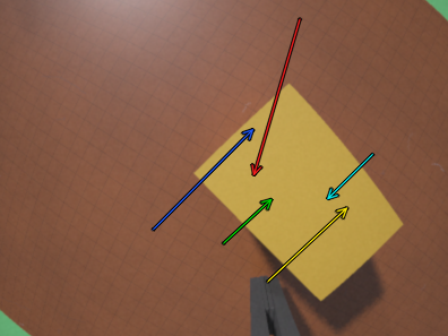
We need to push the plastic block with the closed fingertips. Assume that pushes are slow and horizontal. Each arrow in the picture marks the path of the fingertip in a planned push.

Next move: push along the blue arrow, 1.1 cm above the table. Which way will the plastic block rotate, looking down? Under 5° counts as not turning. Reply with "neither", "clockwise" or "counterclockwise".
clockwise
